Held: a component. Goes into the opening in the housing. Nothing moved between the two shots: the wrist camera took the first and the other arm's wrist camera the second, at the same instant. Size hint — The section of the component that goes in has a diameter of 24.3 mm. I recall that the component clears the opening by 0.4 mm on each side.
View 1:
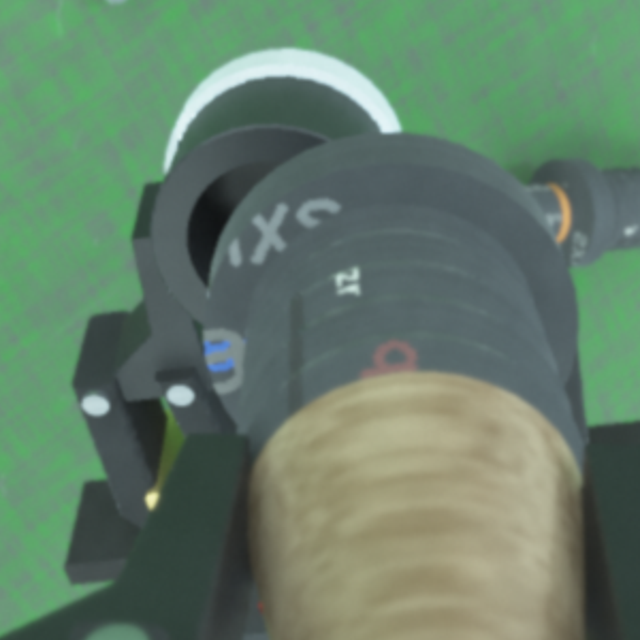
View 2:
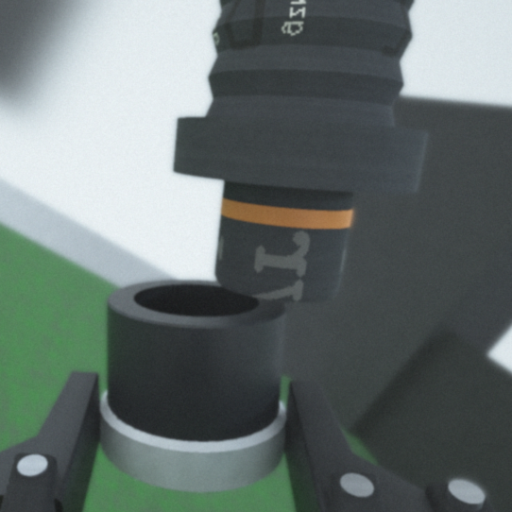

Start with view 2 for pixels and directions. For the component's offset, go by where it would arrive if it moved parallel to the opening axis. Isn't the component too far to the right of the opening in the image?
Yes

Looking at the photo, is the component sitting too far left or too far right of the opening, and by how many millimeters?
Too far right, 15 mm

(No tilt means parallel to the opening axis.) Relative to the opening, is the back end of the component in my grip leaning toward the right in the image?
Yes
